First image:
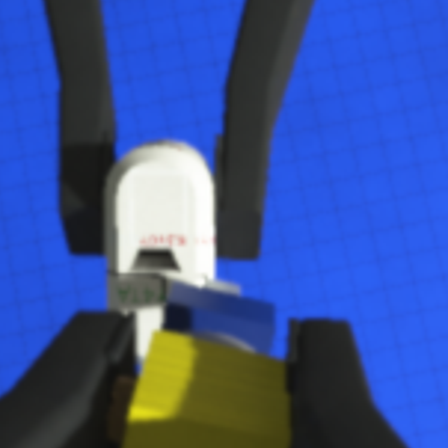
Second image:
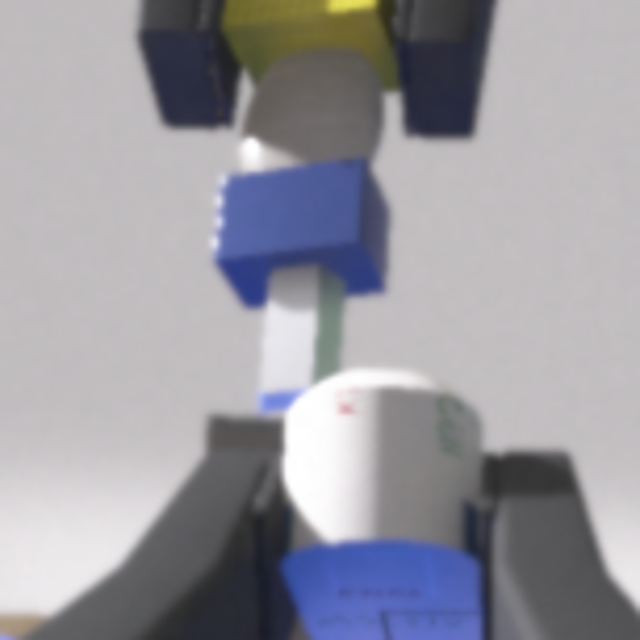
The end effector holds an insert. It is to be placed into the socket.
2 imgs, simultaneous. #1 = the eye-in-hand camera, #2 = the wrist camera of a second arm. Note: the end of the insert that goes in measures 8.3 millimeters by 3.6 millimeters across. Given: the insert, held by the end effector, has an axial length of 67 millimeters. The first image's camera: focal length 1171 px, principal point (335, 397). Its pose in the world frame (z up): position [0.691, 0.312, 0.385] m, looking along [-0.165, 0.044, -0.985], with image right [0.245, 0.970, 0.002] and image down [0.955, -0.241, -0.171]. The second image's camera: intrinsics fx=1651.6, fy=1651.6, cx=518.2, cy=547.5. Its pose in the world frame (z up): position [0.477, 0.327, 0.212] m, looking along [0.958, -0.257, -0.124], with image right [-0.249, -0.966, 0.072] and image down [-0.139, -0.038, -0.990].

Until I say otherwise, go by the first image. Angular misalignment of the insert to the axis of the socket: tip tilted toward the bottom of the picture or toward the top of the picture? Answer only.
up
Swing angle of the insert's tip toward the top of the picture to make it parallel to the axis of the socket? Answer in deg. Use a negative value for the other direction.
-6
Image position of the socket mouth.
(155, 259)
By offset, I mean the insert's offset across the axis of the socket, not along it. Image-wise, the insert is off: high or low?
Low
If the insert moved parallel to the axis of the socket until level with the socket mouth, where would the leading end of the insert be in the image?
(222, 284)
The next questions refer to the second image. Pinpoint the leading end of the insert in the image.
(292, 399)
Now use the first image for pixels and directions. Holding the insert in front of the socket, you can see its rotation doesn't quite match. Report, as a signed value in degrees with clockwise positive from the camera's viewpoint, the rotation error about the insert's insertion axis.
+12 degrees
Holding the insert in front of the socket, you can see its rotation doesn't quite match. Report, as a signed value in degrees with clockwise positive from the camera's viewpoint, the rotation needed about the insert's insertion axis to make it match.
-12 degrees
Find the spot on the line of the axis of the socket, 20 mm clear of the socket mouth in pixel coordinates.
(143, 283)
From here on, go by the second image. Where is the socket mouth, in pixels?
(399, 442)
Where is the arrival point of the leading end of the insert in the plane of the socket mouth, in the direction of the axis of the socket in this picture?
(289, 457)
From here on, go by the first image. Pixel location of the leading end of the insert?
(221, 291)
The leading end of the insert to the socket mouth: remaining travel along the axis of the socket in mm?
6 mm
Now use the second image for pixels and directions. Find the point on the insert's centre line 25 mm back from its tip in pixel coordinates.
(307, 192)
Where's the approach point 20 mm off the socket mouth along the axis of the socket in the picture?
(403, 255)
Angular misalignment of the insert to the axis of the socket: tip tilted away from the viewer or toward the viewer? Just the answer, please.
toward
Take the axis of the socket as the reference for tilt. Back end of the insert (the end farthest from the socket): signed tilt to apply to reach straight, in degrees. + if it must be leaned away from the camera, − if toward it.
-6°
